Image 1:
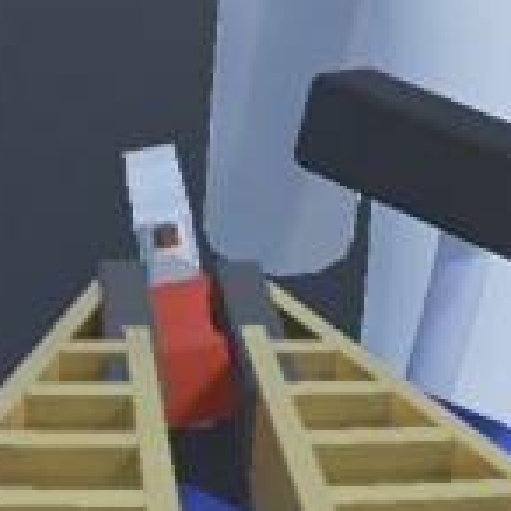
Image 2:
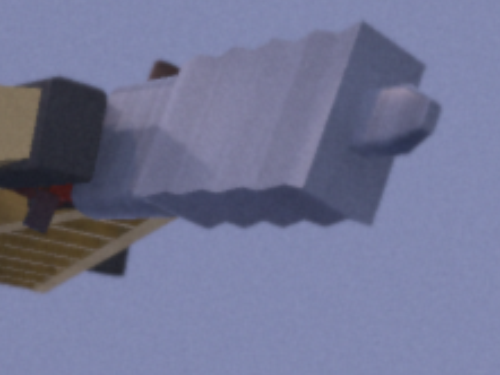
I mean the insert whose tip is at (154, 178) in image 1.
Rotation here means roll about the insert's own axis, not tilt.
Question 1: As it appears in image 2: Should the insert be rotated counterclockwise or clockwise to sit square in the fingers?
counterclockwise

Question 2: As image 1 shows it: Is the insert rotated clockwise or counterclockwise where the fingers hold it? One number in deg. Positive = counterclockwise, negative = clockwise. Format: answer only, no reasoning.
12

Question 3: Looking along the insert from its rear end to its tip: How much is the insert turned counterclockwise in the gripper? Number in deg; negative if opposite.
12

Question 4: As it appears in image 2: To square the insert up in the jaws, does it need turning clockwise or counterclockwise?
counterclockwise
